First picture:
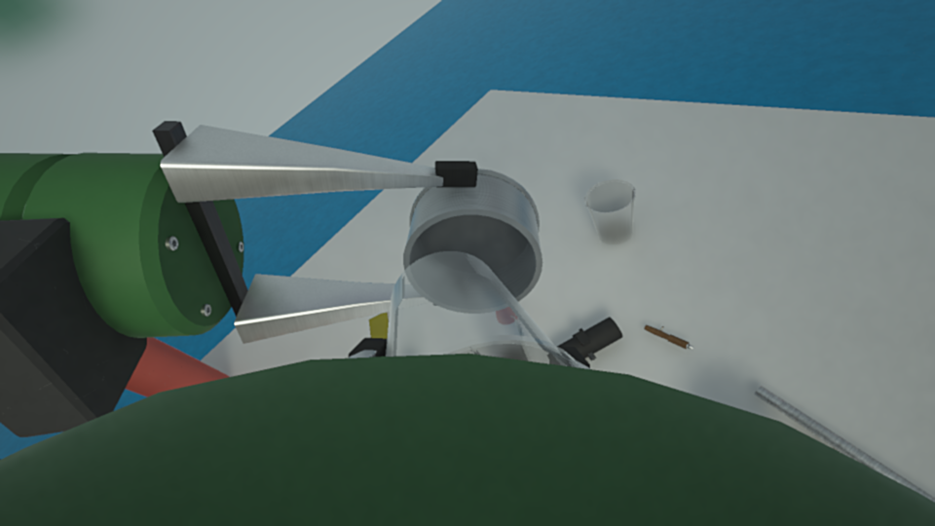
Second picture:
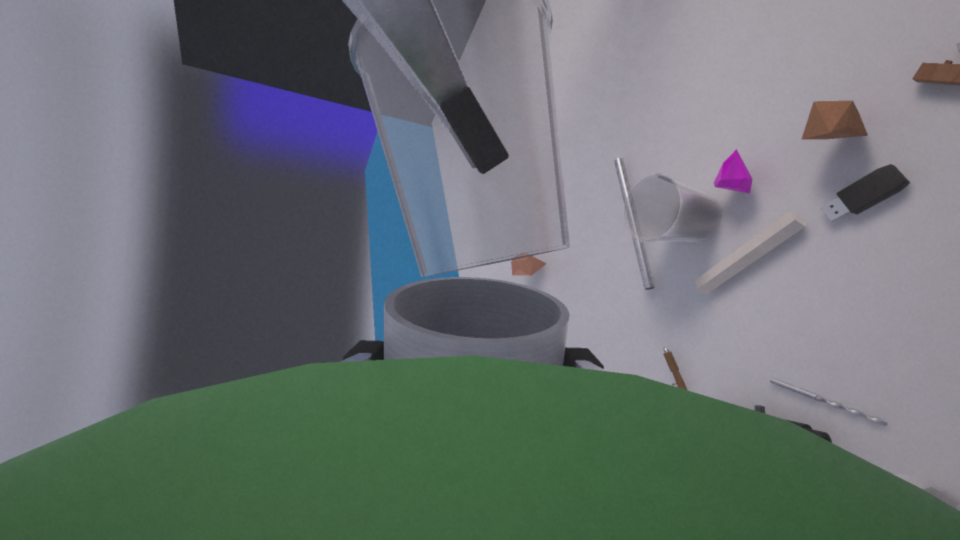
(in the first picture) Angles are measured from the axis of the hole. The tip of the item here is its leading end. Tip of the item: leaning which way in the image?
Left
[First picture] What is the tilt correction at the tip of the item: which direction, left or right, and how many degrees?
Right, 14°
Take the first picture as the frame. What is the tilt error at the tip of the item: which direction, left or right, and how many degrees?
Left, 14°
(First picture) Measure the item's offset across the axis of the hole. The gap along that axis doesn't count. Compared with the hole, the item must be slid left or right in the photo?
Right
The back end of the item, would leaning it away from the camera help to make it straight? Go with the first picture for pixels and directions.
Yes
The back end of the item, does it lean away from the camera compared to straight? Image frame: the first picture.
No
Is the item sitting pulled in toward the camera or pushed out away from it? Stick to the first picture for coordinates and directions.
Pushed out away from the camera, 4.2 mm.
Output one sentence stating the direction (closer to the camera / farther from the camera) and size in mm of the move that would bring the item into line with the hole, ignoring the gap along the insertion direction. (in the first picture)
Move it 4.2 mm closer to the camera.
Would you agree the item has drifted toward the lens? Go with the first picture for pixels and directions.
No
